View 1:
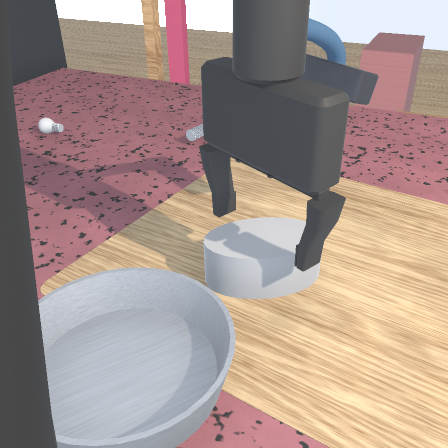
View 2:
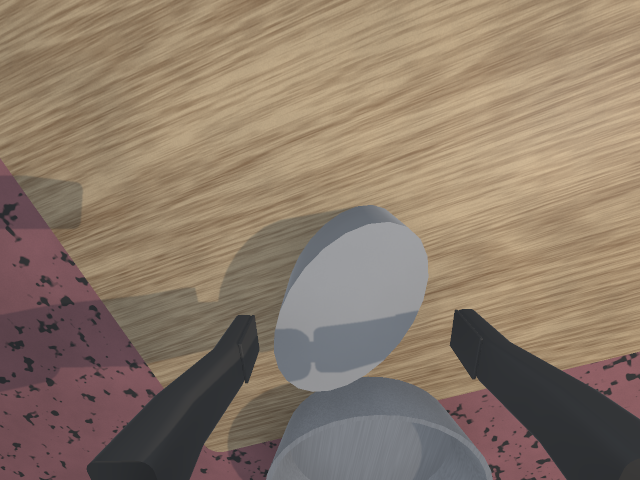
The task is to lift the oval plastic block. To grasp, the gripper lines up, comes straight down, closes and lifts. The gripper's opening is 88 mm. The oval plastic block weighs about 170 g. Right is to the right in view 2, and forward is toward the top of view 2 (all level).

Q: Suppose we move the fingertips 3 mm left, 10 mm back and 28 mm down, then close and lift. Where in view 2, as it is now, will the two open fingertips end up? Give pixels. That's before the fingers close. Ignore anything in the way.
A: (266, 315) and (419, 311)

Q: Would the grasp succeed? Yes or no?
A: Yes
